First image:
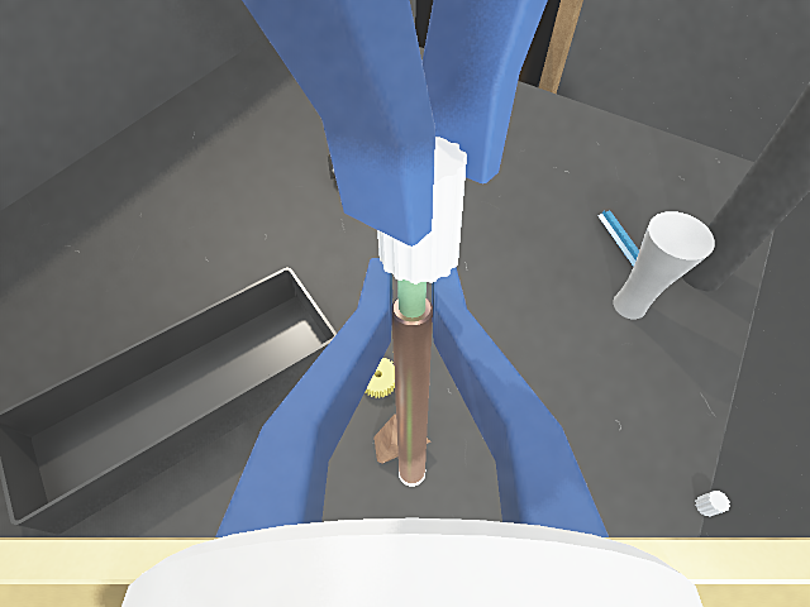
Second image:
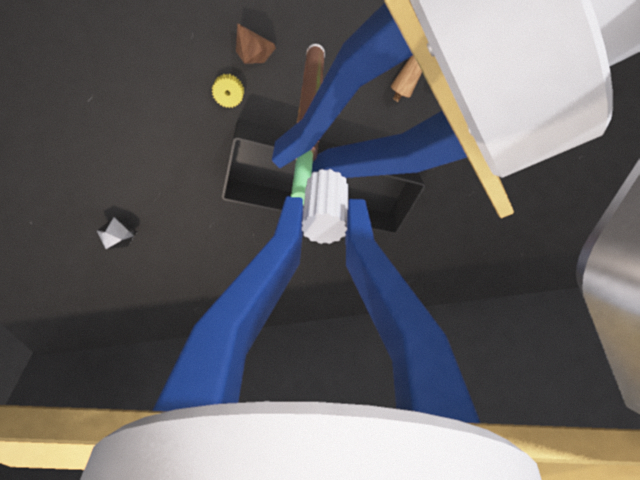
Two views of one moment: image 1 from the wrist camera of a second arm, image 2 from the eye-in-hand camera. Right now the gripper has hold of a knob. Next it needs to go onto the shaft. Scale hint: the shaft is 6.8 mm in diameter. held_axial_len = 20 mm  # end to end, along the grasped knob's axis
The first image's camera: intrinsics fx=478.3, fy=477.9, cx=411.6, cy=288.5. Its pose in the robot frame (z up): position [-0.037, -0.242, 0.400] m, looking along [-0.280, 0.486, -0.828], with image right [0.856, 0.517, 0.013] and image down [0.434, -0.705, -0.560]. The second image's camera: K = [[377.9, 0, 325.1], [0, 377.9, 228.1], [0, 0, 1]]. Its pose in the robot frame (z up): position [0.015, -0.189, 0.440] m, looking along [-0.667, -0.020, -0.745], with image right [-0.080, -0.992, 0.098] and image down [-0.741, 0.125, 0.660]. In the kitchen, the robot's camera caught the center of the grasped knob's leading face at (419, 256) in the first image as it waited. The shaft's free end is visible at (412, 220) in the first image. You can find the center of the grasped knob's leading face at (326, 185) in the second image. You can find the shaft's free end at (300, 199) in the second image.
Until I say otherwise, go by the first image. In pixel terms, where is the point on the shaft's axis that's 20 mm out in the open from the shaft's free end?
(412, 131)
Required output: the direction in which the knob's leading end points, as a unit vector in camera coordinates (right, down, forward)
[0.01, 0.71, 0.71]
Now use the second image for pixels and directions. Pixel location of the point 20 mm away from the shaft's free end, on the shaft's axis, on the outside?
(295, 239)
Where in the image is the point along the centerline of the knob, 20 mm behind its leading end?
(324, 227)
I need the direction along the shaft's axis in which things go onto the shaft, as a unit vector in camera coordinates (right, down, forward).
[0.03, -0.74, 0.67]
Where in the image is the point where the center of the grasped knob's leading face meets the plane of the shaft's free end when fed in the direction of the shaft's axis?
(326, 181)
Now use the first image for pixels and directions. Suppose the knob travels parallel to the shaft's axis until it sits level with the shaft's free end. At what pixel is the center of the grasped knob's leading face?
(419, 264)
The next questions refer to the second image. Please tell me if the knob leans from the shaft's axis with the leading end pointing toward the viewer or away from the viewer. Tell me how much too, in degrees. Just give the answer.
toward, 1 degree
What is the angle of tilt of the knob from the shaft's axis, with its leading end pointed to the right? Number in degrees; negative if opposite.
1
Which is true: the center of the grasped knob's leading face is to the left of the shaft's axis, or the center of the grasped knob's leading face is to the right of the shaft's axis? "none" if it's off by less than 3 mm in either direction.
right
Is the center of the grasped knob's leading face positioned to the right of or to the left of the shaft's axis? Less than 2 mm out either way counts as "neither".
right
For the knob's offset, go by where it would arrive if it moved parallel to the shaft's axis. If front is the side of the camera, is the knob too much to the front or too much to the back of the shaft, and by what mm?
Too much to the front, 9 mm.
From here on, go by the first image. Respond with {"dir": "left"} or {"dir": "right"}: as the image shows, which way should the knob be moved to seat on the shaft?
{"dir": "left"}
